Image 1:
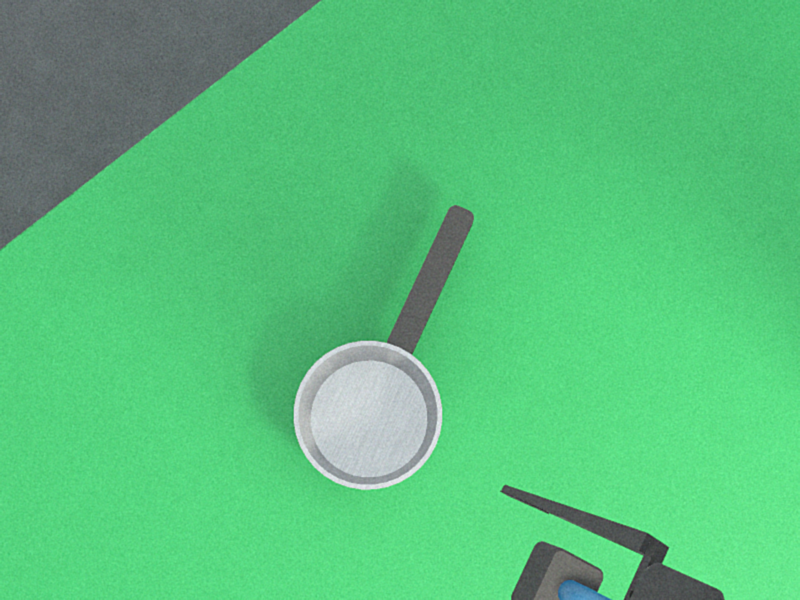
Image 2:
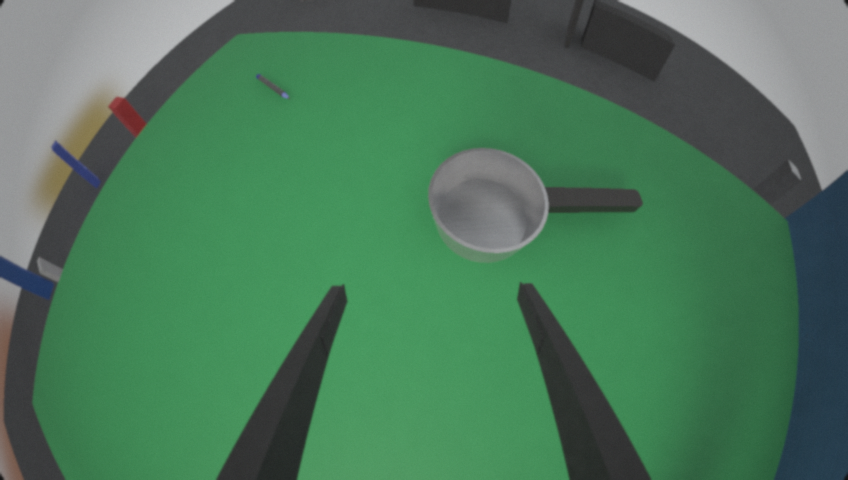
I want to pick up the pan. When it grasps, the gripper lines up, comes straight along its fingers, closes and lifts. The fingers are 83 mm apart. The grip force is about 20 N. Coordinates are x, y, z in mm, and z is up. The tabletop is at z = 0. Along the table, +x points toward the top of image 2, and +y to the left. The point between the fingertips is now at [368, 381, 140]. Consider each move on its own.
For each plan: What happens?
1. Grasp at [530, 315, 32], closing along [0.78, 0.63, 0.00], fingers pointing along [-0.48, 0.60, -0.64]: A finger hits the pan on the way in.
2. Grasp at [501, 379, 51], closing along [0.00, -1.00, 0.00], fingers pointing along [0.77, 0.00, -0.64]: The fingers miss it, and close on air.
